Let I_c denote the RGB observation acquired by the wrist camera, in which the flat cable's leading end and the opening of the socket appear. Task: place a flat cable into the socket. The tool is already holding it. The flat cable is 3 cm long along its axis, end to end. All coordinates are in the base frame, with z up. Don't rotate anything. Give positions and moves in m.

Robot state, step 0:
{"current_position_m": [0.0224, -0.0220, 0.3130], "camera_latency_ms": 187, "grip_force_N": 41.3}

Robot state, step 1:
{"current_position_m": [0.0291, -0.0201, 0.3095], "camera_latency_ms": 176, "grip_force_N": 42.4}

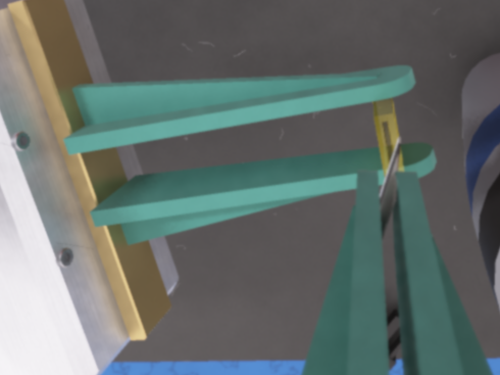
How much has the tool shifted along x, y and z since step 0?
[0.0067, 0.0019, -0.0035]
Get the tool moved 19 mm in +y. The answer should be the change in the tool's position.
[0.0000, 0.0190, 0.0000]
